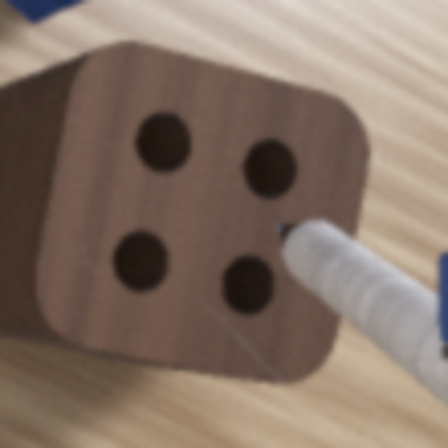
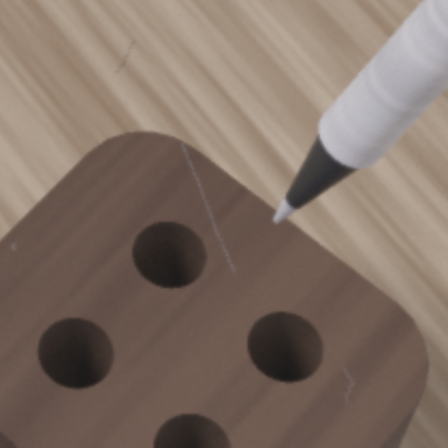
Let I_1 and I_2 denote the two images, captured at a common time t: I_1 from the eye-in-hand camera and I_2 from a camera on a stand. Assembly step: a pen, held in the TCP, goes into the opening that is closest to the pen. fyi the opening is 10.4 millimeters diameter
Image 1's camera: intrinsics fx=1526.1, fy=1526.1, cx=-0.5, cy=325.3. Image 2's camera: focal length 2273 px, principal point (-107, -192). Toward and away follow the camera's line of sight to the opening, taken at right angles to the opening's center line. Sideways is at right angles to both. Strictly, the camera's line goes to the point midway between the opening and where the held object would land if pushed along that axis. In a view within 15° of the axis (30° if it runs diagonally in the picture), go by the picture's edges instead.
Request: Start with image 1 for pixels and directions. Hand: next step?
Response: Tilt the pen's back end 11° up in the image and 15° away from the camera, pivoting on its leading end. Shift the pen 5 mm down in the image and 5 mm towards the camera. Then push it straight in.
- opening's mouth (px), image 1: (141, 261)
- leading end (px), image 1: (279, 226)
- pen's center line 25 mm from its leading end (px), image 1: (325, 260)
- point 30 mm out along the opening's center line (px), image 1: (220, 259)
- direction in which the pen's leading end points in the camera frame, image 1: [-0.05, -0.24, 0.97]
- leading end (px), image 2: (276, 219)
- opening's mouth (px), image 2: (285, 346)
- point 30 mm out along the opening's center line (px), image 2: (318, 243)
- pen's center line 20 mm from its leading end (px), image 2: (352, 135)
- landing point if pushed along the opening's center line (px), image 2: (237, 357)
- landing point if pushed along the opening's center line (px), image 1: (167, 232)
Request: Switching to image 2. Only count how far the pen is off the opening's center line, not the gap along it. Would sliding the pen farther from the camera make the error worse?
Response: No
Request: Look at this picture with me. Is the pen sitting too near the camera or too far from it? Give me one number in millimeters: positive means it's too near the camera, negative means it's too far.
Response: +4 mm
